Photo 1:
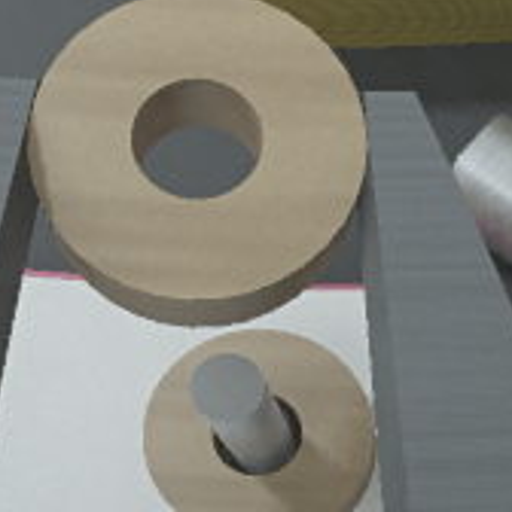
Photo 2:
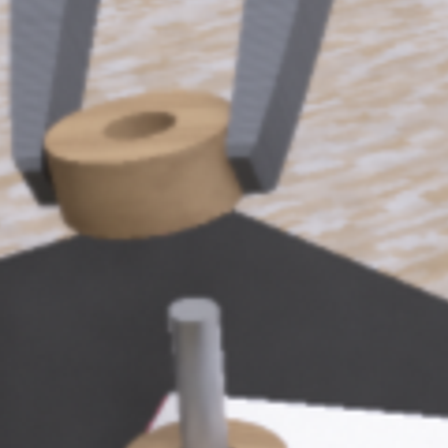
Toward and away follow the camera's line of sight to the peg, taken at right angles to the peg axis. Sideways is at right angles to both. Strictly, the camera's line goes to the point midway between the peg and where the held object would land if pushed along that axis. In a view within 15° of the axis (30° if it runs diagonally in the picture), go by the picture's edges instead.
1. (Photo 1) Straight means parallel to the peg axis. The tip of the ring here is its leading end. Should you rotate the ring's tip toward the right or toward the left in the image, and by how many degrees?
Toward the right, 5°

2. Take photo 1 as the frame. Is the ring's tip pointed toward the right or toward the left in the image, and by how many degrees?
Toward the left, 5°

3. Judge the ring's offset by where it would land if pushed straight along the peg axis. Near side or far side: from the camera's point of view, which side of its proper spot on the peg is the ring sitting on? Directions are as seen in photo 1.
Far side

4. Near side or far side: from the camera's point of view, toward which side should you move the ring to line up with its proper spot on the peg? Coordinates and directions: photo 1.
Near side

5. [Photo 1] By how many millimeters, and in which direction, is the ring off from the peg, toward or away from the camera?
14.7 mm away from the camera

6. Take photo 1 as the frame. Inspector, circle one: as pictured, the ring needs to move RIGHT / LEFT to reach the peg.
Left

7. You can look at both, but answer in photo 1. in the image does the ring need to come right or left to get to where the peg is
left

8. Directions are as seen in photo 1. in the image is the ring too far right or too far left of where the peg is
too far right

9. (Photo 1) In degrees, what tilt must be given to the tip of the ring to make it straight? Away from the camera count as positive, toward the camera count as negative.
-6°
